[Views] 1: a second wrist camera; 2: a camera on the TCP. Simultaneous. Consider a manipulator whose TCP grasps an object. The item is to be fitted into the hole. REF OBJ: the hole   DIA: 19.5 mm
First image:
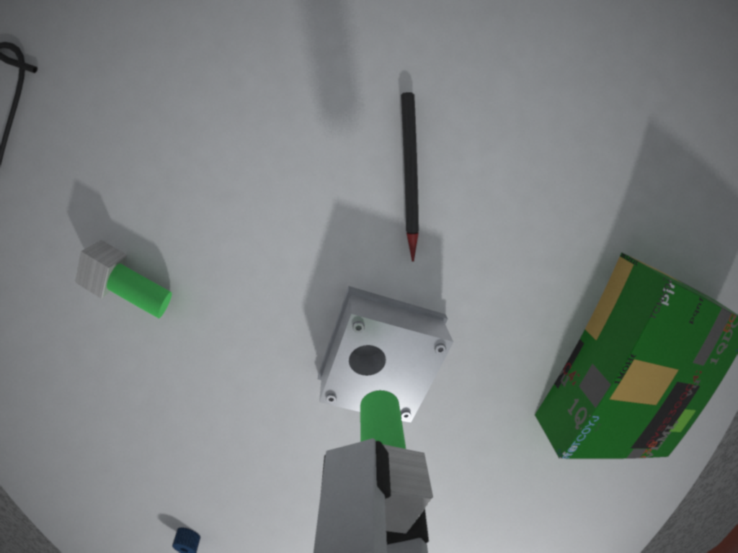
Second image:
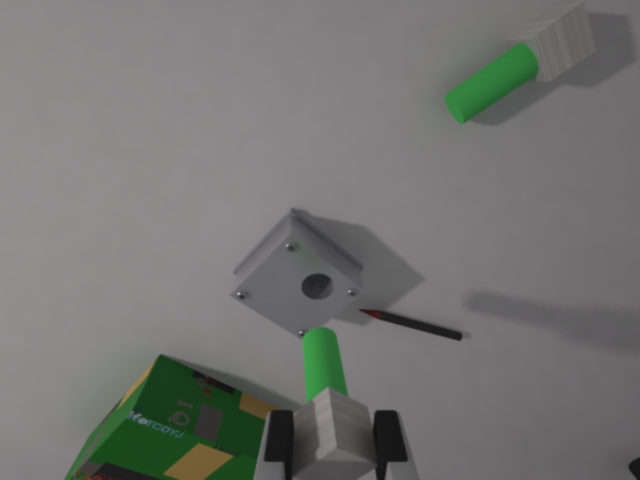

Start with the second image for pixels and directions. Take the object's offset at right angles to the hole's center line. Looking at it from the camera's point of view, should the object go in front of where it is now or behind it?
front

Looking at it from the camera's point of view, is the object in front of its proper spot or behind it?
behind

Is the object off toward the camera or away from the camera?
away from the camera

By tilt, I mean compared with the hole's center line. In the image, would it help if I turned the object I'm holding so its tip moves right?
Yes

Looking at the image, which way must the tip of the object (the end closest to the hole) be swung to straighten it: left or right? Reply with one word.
right

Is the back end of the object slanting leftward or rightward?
It slants rightward.
